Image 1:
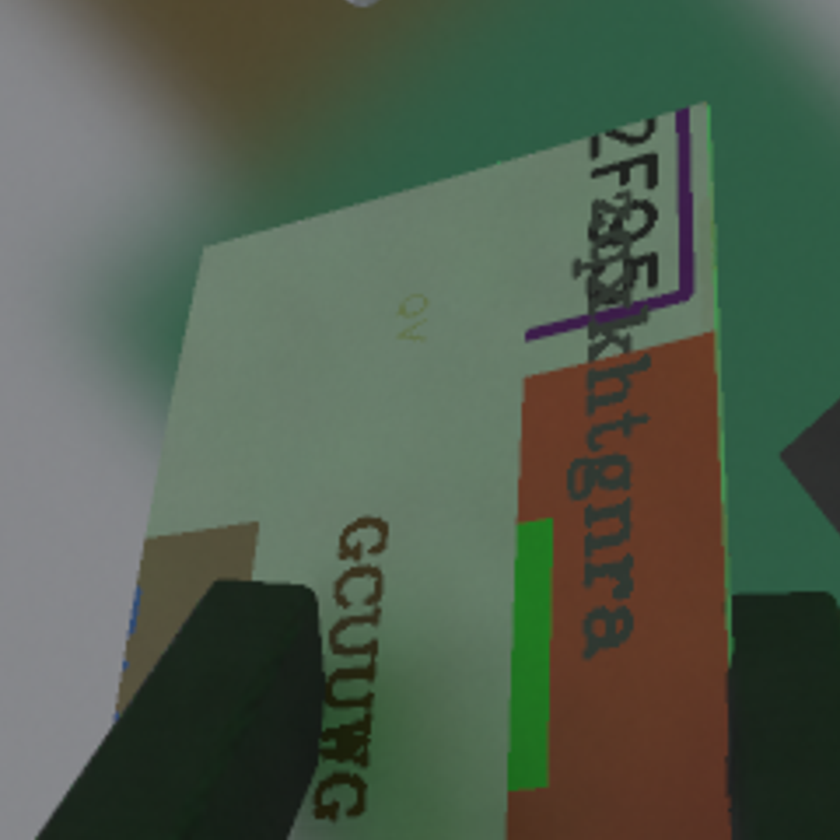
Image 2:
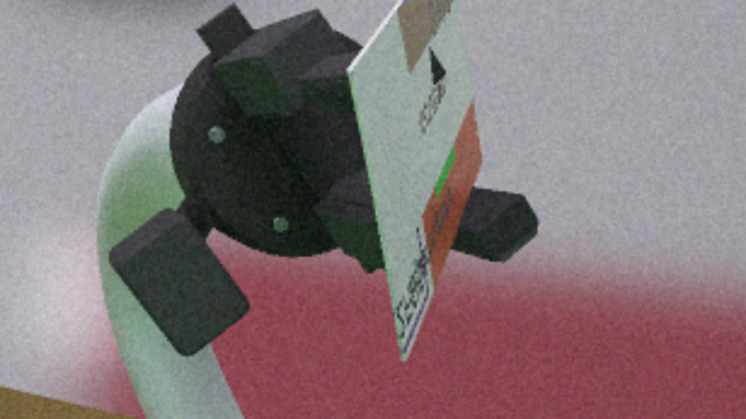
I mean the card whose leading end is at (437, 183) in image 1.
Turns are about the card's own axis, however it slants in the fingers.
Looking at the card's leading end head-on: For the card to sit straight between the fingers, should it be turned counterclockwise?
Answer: Yes
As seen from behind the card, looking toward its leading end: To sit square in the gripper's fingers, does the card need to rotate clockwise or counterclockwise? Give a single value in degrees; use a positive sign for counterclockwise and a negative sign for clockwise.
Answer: -24
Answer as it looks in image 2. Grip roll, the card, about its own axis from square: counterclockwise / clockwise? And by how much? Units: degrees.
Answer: 24° clockwise
